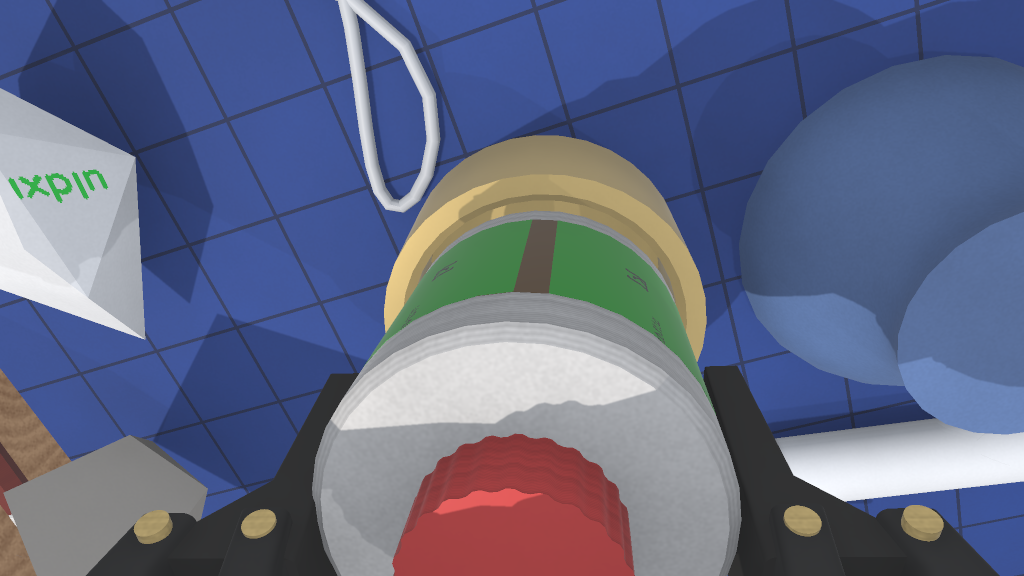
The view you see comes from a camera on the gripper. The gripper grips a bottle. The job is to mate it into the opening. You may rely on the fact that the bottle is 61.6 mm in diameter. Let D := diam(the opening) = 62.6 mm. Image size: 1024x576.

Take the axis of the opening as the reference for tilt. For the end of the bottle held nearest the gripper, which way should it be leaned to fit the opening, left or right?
right

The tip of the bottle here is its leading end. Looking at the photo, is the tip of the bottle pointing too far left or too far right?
It's pointing too far right.

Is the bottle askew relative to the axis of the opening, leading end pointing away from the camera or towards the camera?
away

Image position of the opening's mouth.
[543, 329]

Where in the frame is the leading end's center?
[543, 339]

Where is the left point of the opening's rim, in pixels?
[411, 327]

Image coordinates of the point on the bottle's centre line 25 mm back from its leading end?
[536, 390]

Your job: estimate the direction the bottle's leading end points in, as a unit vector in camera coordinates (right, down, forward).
[0.09, -0.33, 0.94]

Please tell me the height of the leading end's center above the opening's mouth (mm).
3.6

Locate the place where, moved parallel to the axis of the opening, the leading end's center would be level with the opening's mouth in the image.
[543, 331]
